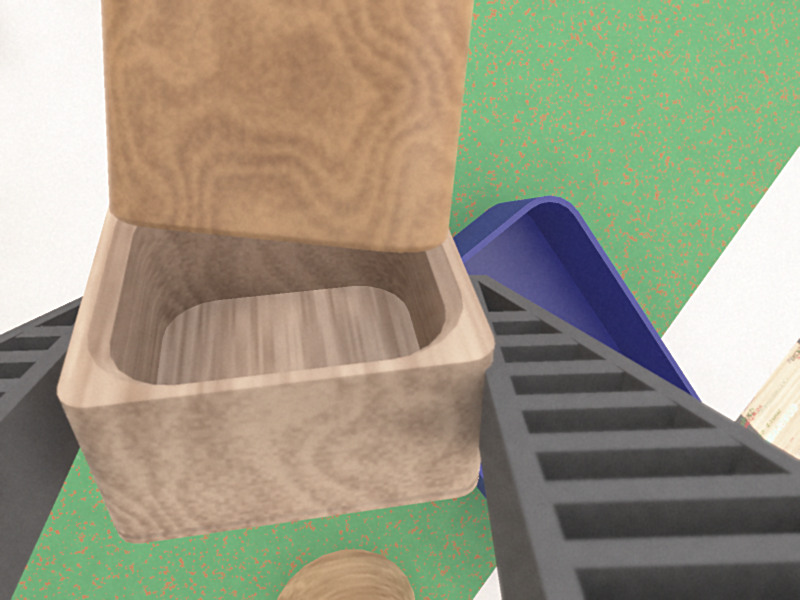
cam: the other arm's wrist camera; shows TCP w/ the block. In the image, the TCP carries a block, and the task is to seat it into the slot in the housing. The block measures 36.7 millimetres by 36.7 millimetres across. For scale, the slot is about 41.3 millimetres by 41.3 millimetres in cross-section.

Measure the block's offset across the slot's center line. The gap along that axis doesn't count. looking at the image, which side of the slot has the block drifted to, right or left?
right

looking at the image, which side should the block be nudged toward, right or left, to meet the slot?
left

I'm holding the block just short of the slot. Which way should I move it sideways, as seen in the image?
Left.

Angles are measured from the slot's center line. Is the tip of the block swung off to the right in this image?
No.

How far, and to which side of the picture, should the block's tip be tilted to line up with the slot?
9° to the right

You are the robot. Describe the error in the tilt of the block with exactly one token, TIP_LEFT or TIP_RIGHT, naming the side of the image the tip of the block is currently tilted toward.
TIP_LEFT

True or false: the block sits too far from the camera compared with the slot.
False

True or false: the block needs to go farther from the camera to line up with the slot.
True

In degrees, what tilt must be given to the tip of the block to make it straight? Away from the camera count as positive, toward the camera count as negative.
+20°

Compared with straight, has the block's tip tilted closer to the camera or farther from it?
Closer to the camera.
